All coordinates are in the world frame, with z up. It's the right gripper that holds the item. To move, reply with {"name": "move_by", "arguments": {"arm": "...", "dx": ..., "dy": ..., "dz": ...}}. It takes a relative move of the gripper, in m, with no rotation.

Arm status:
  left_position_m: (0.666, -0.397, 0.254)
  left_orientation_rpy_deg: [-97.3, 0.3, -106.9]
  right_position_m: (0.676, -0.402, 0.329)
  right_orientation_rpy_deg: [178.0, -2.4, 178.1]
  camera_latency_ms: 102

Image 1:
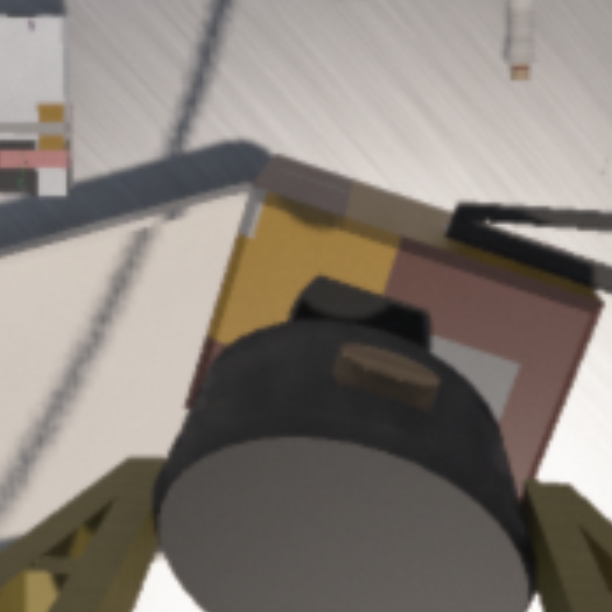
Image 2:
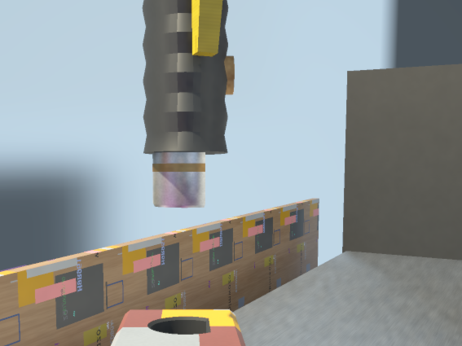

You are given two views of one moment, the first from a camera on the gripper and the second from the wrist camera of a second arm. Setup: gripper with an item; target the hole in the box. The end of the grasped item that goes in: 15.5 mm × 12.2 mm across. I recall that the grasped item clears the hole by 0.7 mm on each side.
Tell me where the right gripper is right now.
(0.676, -0.402, 0.329)
